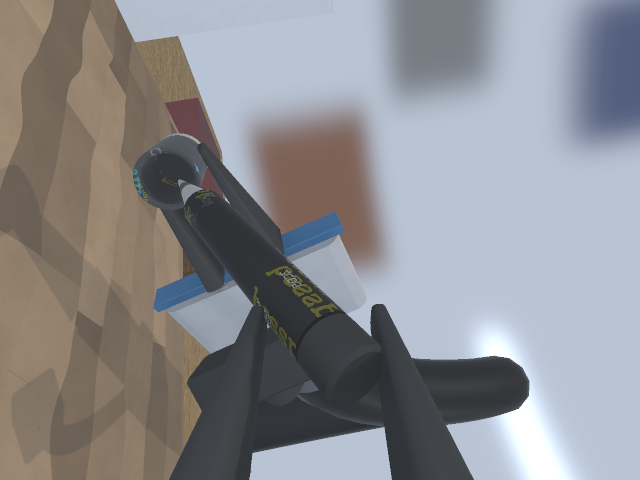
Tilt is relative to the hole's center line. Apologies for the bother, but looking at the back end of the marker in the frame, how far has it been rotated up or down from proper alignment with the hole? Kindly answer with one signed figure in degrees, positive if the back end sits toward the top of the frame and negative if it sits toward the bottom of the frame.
-6.6°
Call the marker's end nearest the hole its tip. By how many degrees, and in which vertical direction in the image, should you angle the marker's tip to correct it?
6.6° down
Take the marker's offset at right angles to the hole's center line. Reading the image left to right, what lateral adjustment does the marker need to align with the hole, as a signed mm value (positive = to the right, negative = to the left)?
-5 mm
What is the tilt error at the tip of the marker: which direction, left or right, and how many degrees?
Left, 22.1°
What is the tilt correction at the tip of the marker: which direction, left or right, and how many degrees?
Right, 22.1°
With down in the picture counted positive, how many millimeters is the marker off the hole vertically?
1 mm
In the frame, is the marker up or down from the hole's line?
It's down from the line in the frame.
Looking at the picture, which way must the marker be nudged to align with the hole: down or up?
Up
